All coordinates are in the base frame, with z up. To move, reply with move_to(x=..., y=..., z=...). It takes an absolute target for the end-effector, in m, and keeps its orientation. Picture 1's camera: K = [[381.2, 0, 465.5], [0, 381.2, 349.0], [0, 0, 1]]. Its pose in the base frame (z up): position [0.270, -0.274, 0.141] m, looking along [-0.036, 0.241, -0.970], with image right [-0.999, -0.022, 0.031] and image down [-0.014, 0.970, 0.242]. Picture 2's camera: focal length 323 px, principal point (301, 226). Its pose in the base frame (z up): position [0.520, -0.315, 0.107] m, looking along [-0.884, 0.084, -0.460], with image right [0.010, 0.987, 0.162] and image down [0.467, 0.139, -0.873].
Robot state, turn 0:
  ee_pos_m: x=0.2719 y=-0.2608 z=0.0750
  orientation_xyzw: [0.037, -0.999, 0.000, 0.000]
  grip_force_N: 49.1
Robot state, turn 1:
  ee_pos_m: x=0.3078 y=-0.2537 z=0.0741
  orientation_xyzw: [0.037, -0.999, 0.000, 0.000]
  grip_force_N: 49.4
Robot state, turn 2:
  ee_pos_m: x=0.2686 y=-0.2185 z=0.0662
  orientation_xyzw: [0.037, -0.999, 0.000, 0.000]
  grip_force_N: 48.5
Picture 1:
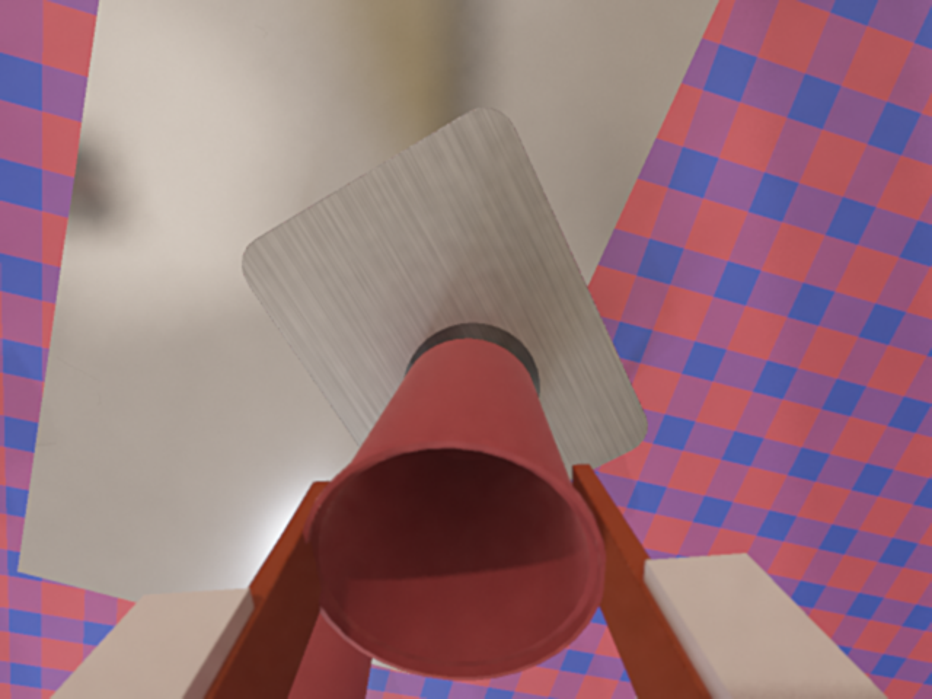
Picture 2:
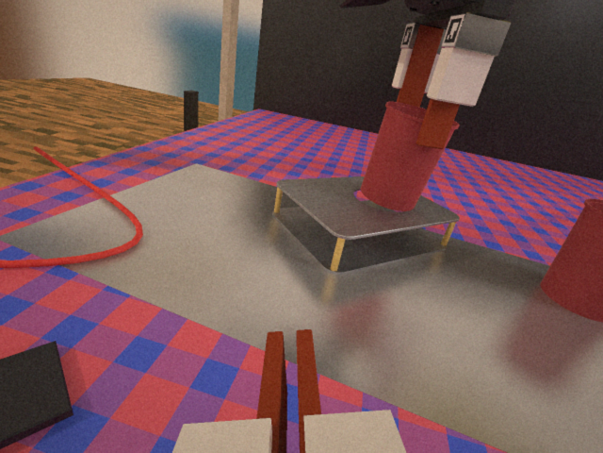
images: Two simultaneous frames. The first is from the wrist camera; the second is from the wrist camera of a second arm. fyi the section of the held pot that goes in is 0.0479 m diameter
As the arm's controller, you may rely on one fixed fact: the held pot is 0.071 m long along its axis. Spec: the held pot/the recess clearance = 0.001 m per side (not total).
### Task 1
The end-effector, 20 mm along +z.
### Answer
move_to(x=0.2686, y=-0.2185, z=0.0862)
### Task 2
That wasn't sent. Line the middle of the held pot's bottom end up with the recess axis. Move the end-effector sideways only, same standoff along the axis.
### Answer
move_to(x=0.2672, y=-0.2221, z=0.0662)
